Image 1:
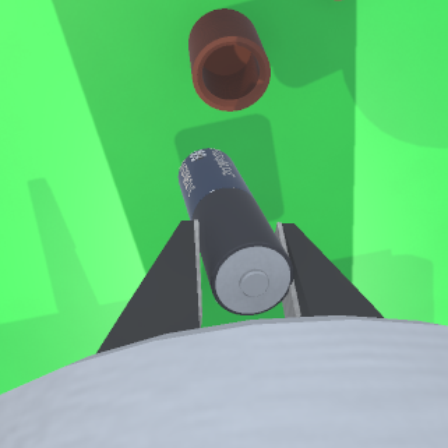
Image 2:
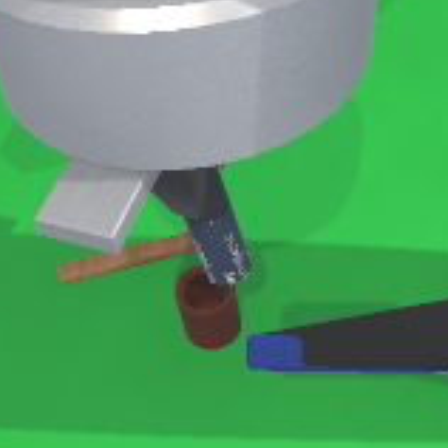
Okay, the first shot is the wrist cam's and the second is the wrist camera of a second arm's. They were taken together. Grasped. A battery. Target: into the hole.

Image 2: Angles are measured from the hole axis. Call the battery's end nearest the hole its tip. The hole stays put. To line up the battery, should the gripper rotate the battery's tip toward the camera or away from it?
Rotate the tip 10° away from the camera.
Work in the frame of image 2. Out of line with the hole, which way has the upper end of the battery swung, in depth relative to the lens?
Away from the lens
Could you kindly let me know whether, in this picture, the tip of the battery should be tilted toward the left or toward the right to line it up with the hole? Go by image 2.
The tip should be tilted toward the left.
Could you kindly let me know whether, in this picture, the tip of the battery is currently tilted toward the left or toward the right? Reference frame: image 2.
The tip is tilted toward the right.
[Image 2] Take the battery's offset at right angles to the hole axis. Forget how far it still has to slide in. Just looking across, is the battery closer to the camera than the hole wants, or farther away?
closer
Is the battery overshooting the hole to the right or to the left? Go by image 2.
right
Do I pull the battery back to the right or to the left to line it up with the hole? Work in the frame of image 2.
left
